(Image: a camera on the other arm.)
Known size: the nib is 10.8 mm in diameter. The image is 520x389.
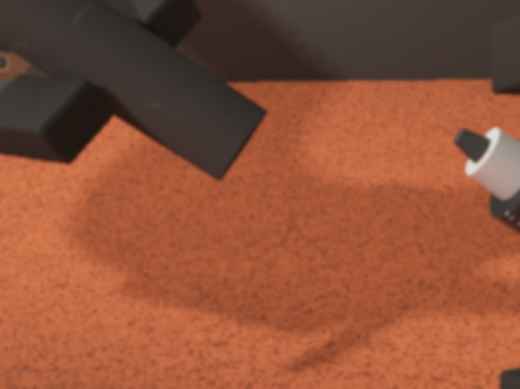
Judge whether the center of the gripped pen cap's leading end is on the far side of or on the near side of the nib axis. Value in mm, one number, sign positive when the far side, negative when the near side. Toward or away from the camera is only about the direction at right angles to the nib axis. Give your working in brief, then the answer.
Leading end at x=244, y=146, nib at x=458, y=135
Gap along the axis ≈ 29.6 mm
Pushed straight on, it lands at x=401, y=240
Its miss has a component of 7.5 px to the near side
Scale that way ≈ 1.48 px/mm
Offset = 7.5 / 1.48 = 5.1 mm
Final answer: -5.1
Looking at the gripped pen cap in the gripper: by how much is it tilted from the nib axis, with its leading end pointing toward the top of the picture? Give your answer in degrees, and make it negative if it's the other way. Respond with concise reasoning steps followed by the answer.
Leading end at x=244, y=146
30 mm back along its center line: x=65, y=31
If it were straight, that would be at x=59, y=36
The difference has a component of 6.8 px toward the top of the picture
At about 6.86 px/mm, that's 6.8 / 6.86 = 1.0 mm
Its rear end leans asin(1.0 / 30) = 2° that way, so its leading end points toward the bottom of the picture
Final answer: -2
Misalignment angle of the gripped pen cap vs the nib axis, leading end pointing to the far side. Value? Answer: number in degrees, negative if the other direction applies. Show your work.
Leading end at x=244, y=146
30 mm back along its center line: x=65, y=31
If it were straight, that would be at x=59, y=36
The difference has a component of 2.5 px to the far side
At about 1.92 px/mm, that's 2.5 / 1.92 = 1.3 mm
Its rear end leans asin(1.3 / 30) = 2° that way, so its leading end points to the near side
Final answer: -2
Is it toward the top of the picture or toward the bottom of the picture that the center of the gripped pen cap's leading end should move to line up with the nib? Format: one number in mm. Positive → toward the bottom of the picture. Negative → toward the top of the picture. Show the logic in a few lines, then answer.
Leading end at x=244, y=146, nib at x=458, y=135
Gap along the axis ≈ 29.6 mm
Pushed straight on, it lands at x=401, y=240
Its miss has a component of 119.1 px toward the bottom of the picture
Scale that way ≈ 5.8 px/mm
Offset = 119.1 / 5.8 = 20.5 mm
Final answer: -20.5
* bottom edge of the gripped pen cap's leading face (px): x=220, y=181
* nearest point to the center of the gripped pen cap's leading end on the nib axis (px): x=312, y=38
